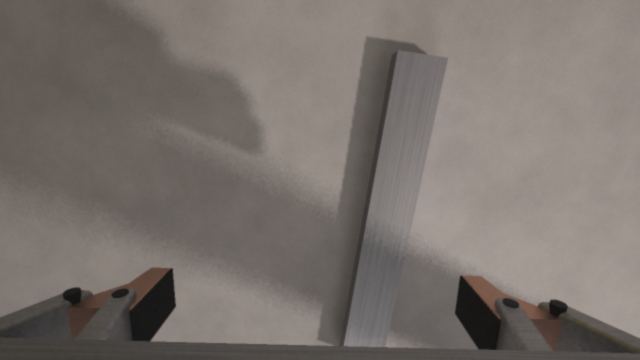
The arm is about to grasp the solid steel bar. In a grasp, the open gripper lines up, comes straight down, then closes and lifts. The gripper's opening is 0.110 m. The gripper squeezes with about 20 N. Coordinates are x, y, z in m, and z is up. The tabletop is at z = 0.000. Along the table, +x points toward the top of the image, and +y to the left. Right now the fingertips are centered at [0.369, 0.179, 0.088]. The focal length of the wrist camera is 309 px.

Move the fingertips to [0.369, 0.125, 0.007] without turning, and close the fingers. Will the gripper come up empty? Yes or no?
No

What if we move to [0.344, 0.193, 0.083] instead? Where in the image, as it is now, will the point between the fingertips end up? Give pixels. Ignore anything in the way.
[285, 335]

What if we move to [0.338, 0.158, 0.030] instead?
[354, 282]
